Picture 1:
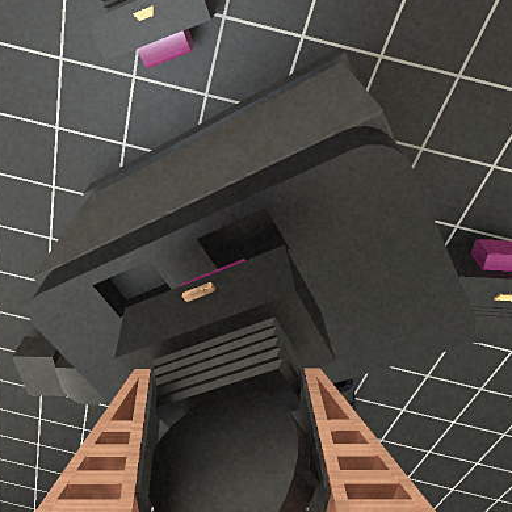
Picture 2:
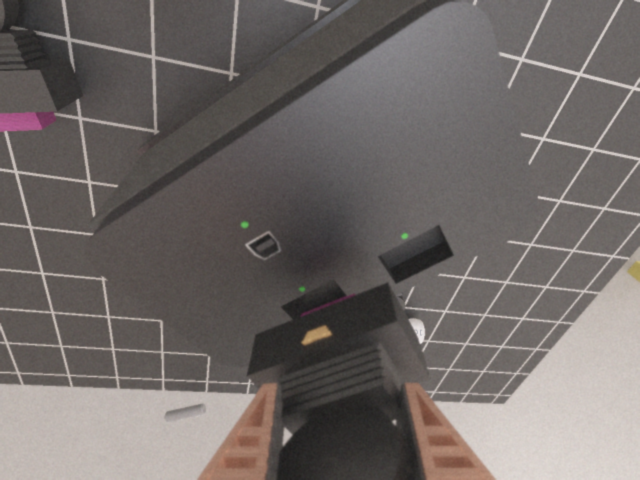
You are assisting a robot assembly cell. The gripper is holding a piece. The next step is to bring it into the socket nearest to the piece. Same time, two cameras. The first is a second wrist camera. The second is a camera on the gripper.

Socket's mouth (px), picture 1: x=242, y=243
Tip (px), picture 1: x=222, y=286
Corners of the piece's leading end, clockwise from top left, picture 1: x=181, y=283, x=243, y=258, x=261, y=288, x=202, y=310
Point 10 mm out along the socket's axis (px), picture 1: x=242, y=263
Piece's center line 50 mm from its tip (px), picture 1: x=230, y=468
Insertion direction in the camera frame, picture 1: [0.11, -0.47, 0.87]
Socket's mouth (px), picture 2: x=317, y=305
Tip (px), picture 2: x=336, y=315
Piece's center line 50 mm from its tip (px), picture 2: x=342, y=467
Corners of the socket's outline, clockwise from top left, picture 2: x=280, y=306, x=333, y=279, x=354, y=304, x=302, y=329
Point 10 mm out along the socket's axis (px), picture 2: x=320, y=325
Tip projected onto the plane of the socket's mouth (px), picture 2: x=331, y=291
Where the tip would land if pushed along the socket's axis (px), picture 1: x=224, y=260
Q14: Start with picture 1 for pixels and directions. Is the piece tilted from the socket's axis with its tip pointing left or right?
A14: Left
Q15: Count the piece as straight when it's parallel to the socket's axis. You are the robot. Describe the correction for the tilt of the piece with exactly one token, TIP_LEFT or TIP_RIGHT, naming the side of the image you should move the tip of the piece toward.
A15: TIP_RIGHT
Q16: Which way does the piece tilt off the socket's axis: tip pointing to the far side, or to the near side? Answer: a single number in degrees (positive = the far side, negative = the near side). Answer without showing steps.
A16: -3
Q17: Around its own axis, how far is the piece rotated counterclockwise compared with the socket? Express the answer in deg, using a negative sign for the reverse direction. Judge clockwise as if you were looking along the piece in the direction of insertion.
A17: -3
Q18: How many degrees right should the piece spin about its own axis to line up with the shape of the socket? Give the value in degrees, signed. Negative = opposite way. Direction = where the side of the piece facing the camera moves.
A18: -3
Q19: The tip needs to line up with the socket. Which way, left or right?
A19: Right
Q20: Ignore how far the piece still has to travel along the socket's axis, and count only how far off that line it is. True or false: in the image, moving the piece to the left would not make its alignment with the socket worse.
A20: False
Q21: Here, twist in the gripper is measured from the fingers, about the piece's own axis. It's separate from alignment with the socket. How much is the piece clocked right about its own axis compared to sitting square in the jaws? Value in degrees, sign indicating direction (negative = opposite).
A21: -27
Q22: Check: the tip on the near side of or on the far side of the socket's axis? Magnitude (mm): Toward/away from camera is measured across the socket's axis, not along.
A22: Far side, 7 mm
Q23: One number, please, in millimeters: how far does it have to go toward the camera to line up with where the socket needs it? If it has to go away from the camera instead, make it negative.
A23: +7 mm
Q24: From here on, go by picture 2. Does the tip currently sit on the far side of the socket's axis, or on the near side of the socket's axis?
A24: Near side
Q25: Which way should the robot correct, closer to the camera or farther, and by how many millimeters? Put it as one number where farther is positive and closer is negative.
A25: +6 mm
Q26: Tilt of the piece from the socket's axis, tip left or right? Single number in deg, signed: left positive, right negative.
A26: -5
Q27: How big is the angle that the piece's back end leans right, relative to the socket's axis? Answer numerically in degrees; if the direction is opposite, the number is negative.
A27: -5
